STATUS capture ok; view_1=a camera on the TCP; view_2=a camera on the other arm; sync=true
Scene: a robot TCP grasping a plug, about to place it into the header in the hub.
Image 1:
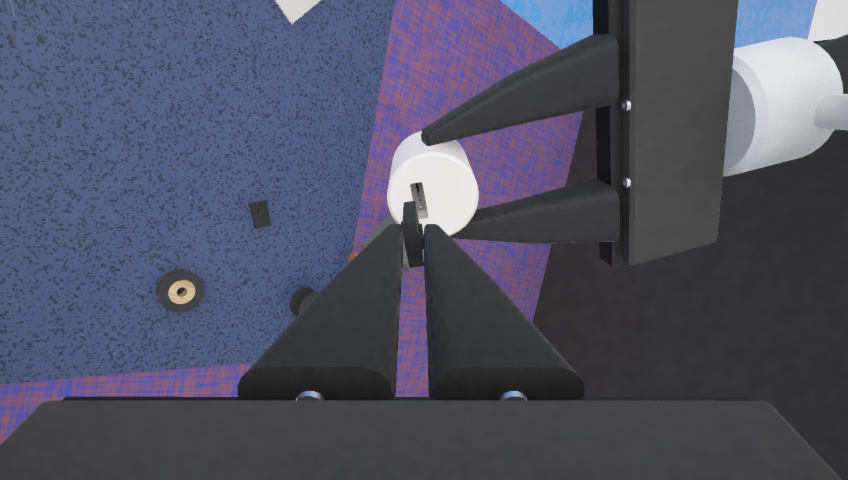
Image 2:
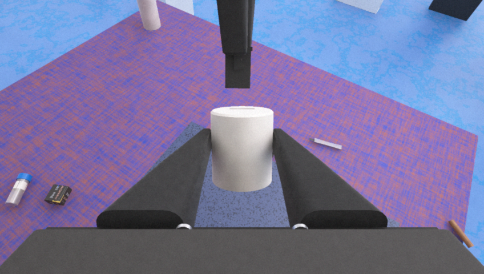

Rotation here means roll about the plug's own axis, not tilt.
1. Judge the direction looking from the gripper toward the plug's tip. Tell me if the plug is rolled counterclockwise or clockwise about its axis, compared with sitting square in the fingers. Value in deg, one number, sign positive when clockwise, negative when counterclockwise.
-10
